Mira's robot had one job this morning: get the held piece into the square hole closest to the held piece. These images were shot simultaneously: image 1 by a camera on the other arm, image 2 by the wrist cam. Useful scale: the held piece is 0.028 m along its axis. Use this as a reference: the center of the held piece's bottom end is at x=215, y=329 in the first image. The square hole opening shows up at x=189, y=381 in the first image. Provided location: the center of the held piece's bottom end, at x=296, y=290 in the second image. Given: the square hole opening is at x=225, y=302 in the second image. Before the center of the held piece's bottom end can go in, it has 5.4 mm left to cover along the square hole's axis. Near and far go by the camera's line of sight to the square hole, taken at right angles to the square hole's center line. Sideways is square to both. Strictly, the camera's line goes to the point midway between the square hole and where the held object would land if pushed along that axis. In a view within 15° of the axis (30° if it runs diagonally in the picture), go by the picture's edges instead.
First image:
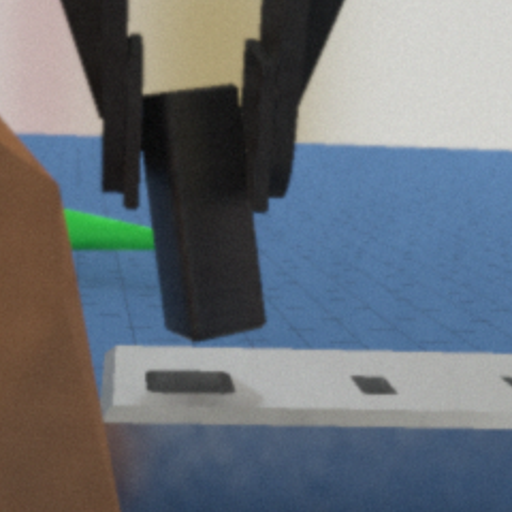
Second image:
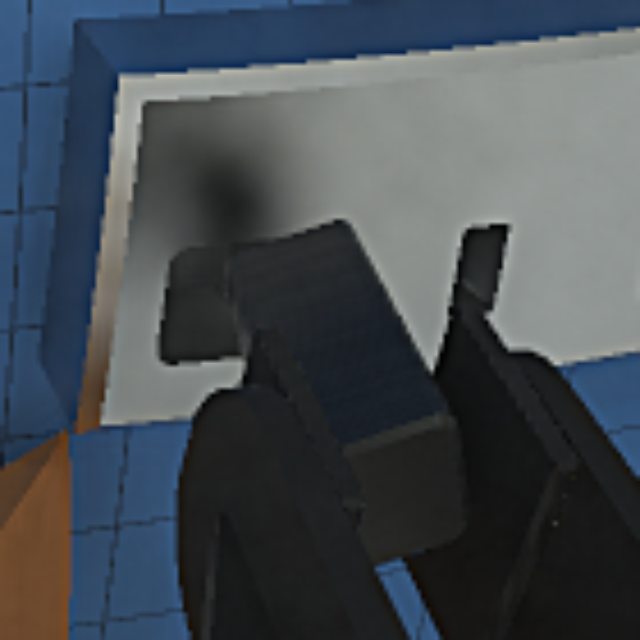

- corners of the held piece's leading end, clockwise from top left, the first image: x=168, y=331, x=234, y=317, x=265, y=327, x=195, y=342
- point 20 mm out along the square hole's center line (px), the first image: x=195, y=207
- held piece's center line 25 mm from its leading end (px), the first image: x=188, y=116
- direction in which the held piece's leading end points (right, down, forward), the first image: [0.12, 0.98, 0.13]
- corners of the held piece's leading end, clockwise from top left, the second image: x=226, y=258, x=343, y=220, x=363, y=320, x=249, y=358
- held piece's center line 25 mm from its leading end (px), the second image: x=377, y=476
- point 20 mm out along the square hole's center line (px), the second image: x=322, y=441
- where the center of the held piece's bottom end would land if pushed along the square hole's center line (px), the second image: x=270, y=257
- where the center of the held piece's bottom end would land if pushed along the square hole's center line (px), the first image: x=213, y=374

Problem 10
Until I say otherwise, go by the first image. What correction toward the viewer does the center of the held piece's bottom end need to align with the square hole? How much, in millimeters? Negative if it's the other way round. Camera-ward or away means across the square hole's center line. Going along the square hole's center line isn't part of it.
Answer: 4

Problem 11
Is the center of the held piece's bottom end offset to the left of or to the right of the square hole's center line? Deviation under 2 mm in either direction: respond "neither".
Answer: right

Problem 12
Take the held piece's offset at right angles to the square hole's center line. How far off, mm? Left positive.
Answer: -3 mm

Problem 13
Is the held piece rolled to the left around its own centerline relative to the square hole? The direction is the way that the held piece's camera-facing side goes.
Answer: no

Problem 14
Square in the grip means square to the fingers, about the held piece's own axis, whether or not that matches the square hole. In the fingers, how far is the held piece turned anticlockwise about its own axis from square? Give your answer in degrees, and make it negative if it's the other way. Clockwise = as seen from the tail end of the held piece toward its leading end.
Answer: 19

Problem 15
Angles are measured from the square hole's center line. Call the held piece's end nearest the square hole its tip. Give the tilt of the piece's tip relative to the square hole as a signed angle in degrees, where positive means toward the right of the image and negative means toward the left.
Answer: +9°
